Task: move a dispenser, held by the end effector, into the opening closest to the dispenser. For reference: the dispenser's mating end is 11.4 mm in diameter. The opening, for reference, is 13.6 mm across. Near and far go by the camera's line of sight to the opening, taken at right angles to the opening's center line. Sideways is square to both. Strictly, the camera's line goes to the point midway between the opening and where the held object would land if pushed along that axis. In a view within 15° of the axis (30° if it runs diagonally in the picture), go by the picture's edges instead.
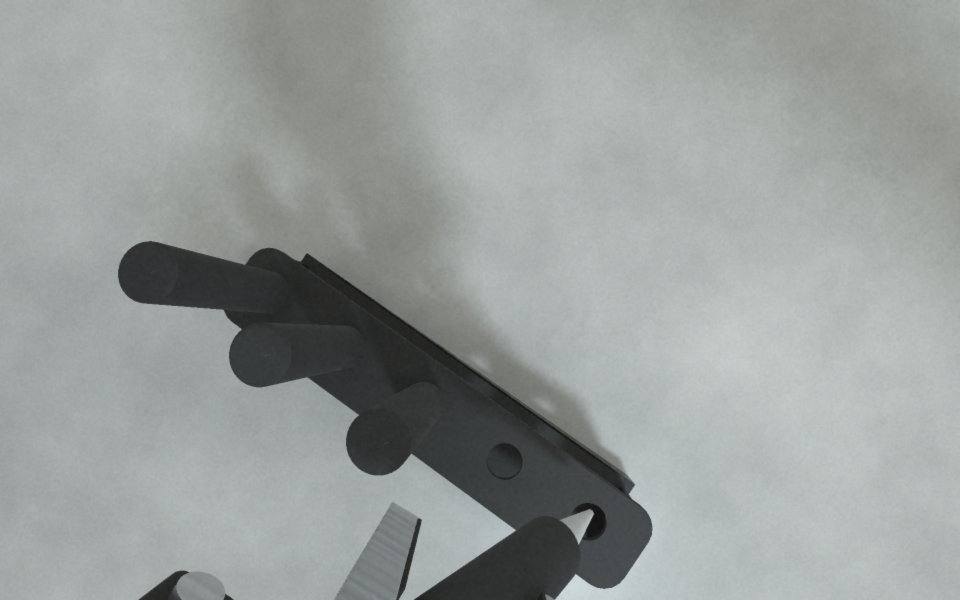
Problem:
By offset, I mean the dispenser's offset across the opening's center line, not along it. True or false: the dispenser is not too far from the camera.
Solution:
True

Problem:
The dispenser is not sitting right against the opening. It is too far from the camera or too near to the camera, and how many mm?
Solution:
Too near to the camera, by 10.3 mm.

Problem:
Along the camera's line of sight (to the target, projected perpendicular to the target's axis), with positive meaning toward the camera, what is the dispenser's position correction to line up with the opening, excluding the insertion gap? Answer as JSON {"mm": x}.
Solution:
{"mm": -10.3}

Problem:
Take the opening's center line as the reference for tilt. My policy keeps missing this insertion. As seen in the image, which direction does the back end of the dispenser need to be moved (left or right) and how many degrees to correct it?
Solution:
Right, 19.6 degrees

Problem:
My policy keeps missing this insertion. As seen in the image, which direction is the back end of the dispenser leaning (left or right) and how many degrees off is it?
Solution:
Left, 19.6 degrees

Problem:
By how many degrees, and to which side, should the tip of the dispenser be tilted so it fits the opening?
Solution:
19.6° to the left

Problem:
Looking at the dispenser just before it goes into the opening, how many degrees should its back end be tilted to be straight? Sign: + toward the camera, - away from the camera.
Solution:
-15.6°

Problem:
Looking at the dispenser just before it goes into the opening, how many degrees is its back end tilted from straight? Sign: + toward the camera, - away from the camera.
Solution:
+15.6°

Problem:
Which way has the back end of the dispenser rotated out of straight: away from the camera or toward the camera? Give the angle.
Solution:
Toward the camera, 15.6°
